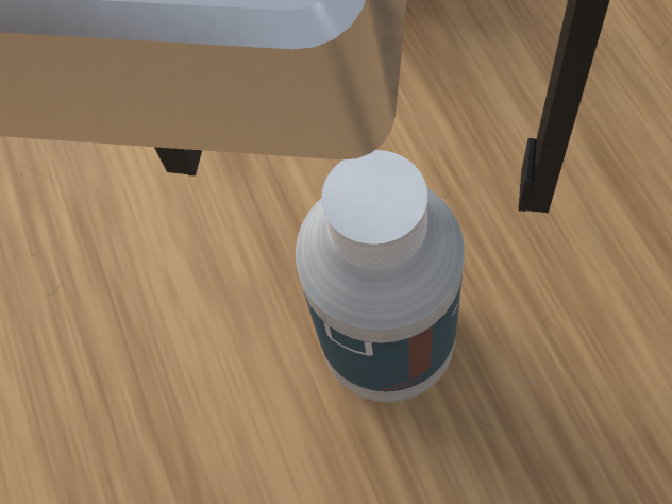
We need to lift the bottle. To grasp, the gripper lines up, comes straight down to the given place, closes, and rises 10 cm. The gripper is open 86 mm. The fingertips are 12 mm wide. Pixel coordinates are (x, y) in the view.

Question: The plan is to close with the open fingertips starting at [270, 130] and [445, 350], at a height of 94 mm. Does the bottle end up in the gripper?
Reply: Yes.
